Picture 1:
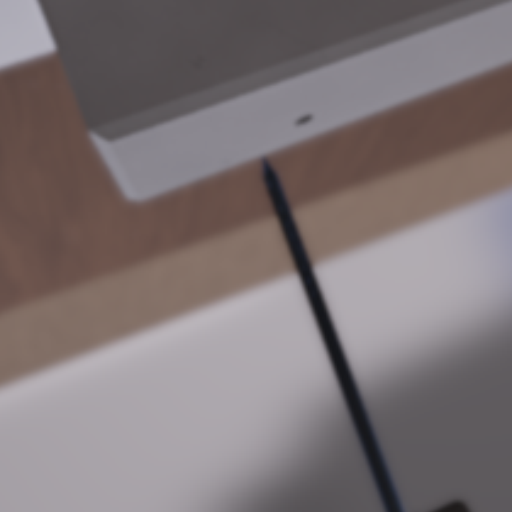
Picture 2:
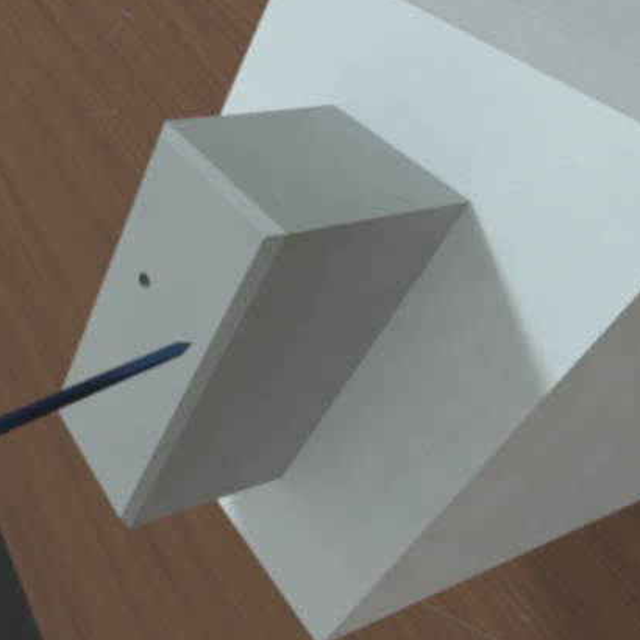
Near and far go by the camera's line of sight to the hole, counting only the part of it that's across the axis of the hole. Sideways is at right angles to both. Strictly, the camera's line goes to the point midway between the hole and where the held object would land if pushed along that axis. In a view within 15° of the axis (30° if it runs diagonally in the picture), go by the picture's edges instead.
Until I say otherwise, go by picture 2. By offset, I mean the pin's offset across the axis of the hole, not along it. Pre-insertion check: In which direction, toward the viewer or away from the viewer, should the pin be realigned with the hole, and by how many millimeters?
Away from the viewer, 19 mm
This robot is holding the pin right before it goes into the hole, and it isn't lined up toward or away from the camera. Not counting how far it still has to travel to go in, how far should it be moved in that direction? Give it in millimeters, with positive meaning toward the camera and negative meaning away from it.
-19 mm
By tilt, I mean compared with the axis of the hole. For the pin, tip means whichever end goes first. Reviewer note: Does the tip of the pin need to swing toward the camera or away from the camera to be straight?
The tip needs to swing 9.3° toward the camera.
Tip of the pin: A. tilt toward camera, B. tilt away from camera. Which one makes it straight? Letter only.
A
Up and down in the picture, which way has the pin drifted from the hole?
Down
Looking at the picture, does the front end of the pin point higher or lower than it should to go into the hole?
higher
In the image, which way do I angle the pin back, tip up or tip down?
Tip down
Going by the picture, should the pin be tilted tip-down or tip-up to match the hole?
tip-down
